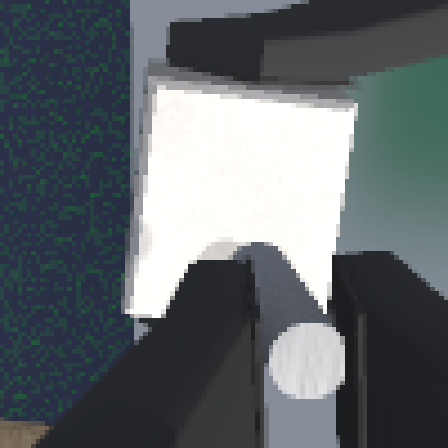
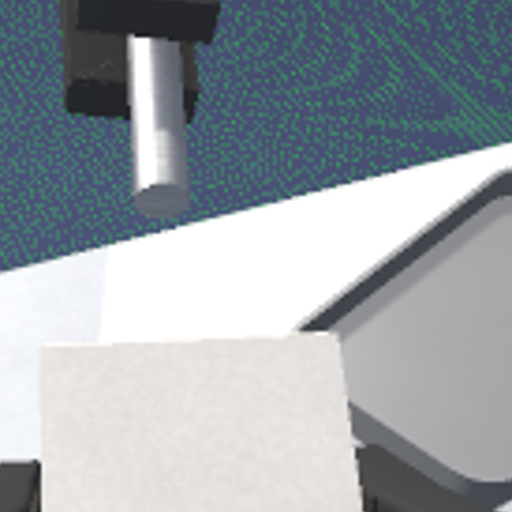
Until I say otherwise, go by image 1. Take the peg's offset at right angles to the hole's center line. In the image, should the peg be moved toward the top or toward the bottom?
Bottom

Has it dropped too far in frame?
No

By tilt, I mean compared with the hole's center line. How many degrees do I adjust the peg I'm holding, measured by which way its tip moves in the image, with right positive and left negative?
3°

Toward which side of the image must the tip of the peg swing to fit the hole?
Right

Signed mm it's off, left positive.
-2 mm
